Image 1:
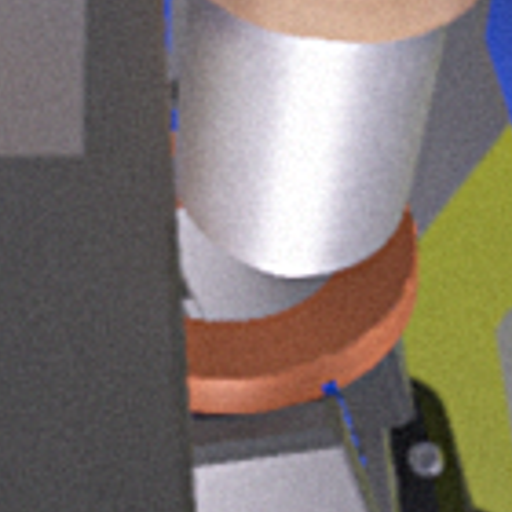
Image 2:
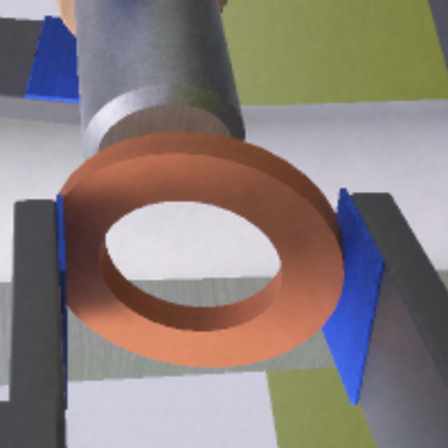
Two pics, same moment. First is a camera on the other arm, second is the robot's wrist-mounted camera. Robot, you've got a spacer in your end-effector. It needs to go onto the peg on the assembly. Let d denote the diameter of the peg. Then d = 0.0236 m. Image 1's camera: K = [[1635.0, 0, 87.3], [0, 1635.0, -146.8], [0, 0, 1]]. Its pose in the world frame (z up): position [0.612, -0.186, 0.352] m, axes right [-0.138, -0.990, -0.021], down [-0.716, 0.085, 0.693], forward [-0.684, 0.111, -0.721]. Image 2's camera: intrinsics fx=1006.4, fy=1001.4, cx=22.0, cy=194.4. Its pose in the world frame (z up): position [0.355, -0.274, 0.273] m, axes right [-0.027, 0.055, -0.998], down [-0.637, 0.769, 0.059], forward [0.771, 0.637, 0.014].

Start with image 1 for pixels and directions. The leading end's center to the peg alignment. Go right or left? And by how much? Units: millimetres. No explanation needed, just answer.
right, 5 mm
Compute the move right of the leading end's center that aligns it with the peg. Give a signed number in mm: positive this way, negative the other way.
5
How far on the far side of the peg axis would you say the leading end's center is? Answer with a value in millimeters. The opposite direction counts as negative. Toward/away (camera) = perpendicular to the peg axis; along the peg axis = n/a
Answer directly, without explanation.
2
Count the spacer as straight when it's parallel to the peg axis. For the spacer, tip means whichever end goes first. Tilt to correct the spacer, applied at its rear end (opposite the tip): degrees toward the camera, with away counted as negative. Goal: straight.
-12°
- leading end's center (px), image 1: (230, 238)
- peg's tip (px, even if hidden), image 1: (288, 186)
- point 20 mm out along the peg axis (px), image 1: (271, 296)
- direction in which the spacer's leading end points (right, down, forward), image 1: [-0.11, -0.87, -0.48]
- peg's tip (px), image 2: (164, 153)
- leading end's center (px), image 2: (192, 245)
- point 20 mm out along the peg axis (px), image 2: (179, 262)
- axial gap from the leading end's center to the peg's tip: 13 mm
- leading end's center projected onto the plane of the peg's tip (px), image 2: (182, 175)
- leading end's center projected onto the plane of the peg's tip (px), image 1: (239, 162)
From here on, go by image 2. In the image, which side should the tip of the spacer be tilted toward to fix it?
Left
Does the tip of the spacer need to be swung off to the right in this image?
No.
